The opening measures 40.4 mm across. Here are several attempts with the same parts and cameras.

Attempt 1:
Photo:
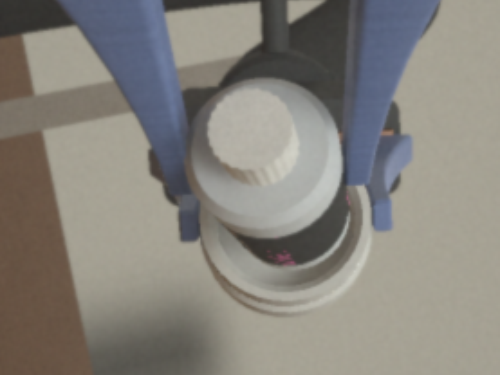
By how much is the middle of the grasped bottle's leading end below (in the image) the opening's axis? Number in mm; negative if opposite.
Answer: 3

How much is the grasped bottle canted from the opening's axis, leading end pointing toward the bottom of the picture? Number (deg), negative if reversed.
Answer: -3
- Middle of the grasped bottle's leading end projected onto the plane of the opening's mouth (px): (292, 223)

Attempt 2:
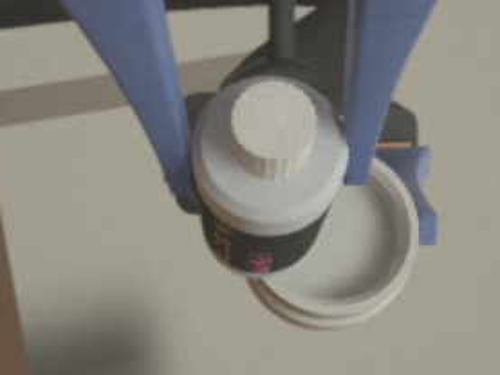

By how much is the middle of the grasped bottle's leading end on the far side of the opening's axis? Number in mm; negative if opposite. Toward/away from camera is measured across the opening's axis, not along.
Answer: -7

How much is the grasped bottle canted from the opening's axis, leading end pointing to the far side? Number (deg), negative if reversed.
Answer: 0
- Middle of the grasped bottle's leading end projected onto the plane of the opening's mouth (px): (259, 227)

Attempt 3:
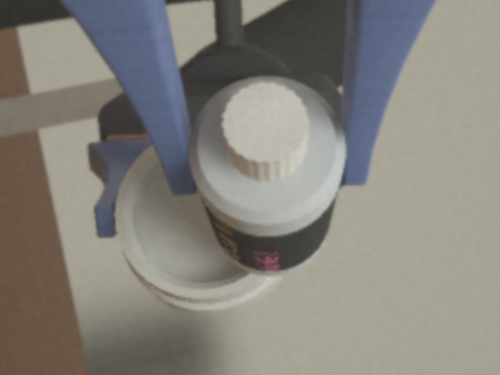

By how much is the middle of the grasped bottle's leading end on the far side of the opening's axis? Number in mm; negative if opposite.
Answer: -9

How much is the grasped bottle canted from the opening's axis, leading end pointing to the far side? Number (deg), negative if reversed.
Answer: 1
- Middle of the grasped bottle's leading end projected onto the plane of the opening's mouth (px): (271, 223)

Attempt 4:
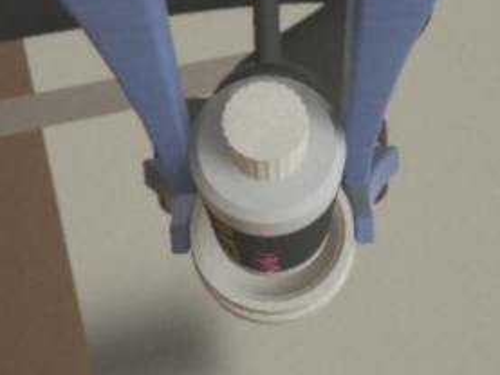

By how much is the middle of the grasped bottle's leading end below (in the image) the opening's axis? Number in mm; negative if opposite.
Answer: 4

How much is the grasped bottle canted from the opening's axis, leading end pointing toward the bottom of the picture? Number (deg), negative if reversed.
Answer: 0
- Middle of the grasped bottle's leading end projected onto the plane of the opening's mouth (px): (273, 240)

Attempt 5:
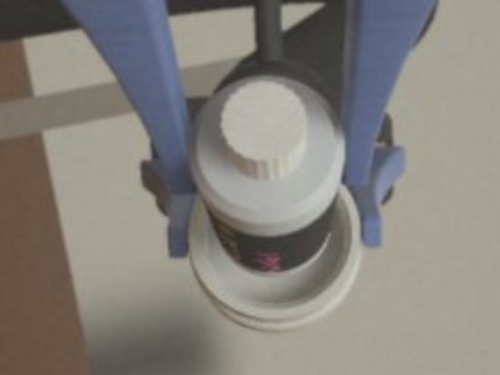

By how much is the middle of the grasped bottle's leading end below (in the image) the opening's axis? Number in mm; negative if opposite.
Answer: 0

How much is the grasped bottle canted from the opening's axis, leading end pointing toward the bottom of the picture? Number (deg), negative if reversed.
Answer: 0
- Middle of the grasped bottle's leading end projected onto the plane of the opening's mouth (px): (274, 231)

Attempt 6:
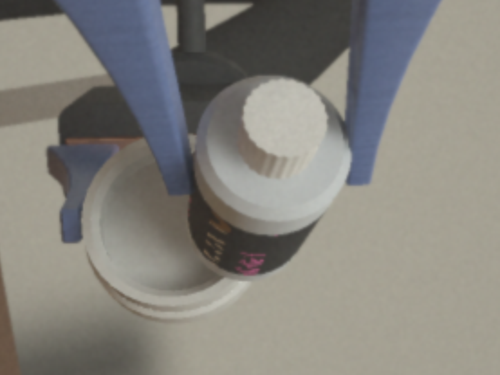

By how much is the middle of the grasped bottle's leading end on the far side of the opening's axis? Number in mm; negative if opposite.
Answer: -6

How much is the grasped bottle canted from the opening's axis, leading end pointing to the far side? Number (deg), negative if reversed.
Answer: 0
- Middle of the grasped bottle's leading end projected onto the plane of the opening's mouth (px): (244, 228)

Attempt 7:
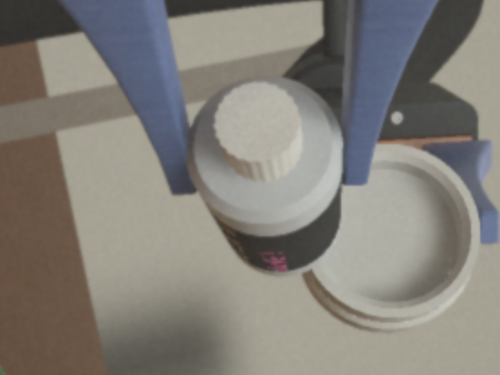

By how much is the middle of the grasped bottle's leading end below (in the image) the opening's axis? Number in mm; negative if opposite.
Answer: -1

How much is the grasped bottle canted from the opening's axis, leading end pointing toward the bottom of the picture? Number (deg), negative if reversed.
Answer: 0
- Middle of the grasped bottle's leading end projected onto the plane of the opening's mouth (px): (283, 223)
